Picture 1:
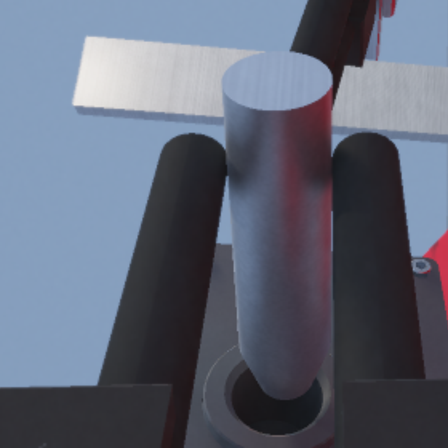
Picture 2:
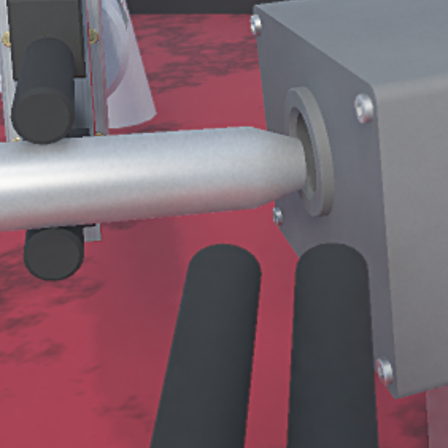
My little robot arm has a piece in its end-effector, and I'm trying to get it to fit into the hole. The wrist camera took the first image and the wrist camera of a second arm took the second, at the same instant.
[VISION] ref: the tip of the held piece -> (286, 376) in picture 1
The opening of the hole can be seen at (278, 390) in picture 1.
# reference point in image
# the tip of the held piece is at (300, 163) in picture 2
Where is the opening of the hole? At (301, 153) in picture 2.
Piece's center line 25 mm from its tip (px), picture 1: (283, 295)
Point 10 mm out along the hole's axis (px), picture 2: (262, 160)
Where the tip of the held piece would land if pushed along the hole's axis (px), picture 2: (305, 162)
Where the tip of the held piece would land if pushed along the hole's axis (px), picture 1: (285, 381)
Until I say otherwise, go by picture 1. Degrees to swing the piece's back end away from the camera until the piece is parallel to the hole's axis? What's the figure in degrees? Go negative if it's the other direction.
+3
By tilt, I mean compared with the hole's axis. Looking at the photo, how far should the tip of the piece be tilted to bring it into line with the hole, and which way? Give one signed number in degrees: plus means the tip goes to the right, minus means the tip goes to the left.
-5°
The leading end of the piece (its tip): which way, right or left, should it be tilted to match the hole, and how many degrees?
Left, 5°
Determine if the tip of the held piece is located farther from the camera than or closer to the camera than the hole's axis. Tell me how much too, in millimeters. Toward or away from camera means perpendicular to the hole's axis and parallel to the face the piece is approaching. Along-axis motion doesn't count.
2.8 mm farther
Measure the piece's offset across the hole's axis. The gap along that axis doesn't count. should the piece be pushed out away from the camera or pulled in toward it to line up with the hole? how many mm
pulled in toward the camera, 2.8 mm
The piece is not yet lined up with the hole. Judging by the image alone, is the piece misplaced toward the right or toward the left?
Toward the right
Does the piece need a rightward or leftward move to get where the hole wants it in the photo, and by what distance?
Leftward, 1.5 mm
